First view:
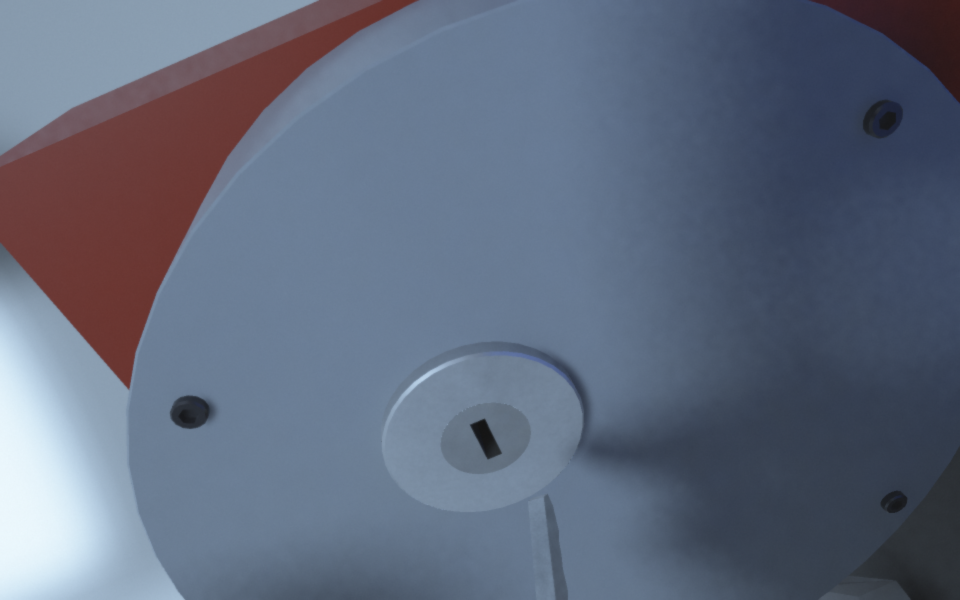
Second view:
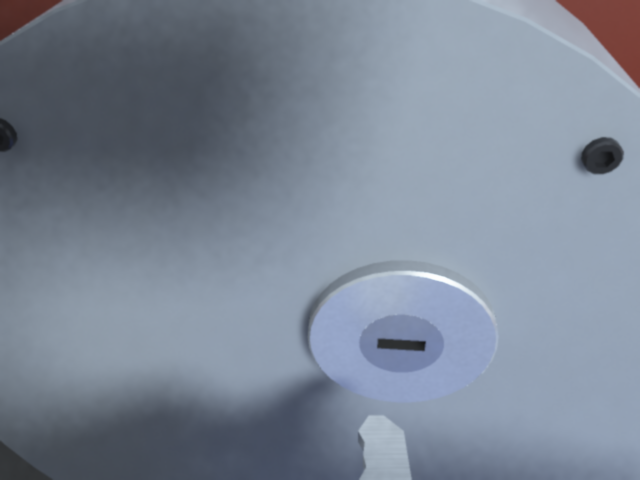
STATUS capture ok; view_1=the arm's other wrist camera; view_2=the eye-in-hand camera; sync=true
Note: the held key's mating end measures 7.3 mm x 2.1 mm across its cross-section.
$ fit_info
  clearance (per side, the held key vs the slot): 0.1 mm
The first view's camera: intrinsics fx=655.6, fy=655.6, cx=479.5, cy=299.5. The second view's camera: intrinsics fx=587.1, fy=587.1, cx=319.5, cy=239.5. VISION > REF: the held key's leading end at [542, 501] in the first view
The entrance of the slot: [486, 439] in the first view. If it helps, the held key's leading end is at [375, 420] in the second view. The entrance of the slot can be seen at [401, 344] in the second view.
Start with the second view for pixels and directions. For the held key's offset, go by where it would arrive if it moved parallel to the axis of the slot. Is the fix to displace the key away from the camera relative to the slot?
No
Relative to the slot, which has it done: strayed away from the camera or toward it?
away
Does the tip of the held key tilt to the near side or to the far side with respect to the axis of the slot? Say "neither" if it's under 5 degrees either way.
far side
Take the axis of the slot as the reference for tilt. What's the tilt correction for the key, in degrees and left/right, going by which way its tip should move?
6° right
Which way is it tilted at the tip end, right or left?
left
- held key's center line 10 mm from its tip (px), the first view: [549, 563]
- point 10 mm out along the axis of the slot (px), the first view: [500, 489]
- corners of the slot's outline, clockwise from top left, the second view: [377, 338], [426, 340], [424, 351], [376, 348]
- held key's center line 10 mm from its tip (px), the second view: [382, 476]
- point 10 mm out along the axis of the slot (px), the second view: [402, 396]
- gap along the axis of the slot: 11.3 mm
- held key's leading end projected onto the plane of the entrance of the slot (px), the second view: [376, 362]
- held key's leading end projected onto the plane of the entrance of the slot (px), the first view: [522, 444]
